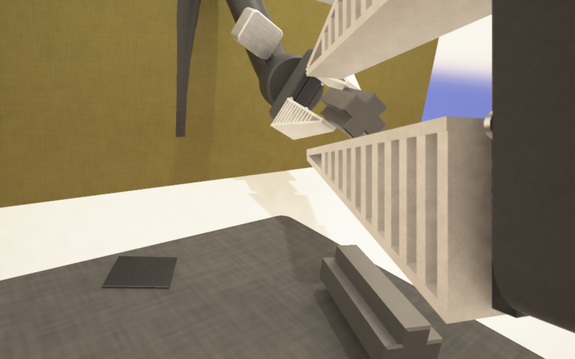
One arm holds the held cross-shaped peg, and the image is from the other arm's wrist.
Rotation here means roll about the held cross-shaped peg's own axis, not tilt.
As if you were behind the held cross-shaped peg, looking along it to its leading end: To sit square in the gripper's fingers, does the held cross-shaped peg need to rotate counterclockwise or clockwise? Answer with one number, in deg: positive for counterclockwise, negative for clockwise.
-10.3

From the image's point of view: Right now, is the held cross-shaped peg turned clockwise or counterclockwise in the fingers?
clockwise
